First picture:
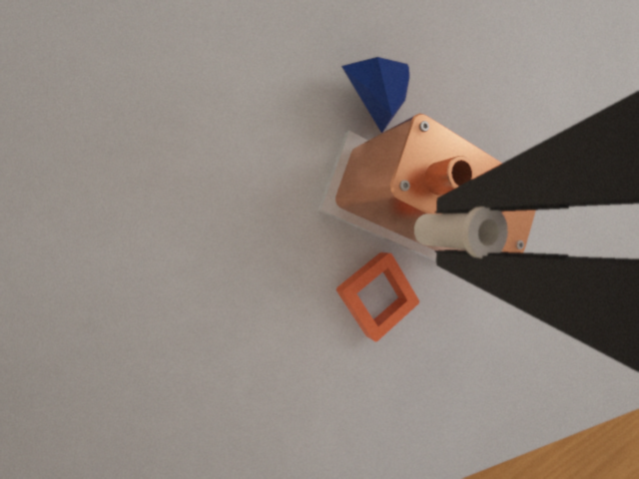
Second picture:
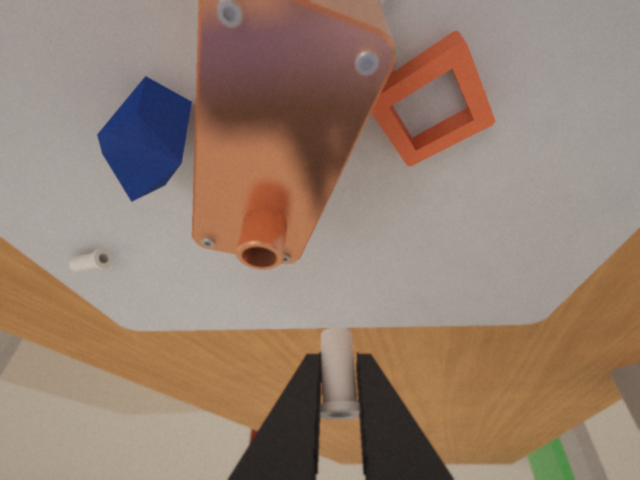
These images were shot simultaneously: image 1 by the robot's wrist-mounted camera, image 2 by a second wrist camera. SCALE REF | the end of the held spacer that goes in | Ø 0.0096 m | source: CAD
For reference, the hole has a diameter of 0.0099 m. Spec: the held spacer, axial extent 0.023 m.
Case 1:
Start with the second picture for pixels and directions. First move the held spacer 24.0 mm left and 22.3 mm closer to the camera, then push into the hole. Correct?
No. Swing the held spacer's tail end 2° left, pivoting on its tip. Then make that move, and guide it straight in.
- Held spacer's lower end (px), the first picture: (427, 229)
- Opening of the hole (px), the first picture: (462, 173)
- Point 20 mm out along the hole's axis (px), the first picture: (511, 162)
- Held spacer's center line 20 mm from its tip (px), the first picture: (479, 232)
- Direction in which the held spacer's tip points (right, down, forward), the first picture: [-0.36, -0.06, 0.93]
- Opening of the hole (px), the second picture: (259, 257)
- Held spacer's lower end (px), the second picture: (336, 334)
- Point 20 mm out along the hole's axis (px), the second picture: (248, 325)
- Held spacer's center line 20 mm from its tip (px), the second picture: (339, 403)
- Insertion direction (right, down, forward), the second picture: [0.02, -0.78, 0.63]
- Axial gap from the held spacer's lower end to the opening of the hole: 11.7 mm
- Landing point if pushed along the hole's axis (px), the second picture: (335, 300)
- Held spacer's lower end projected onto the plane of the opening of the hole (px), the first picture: (404, 229)
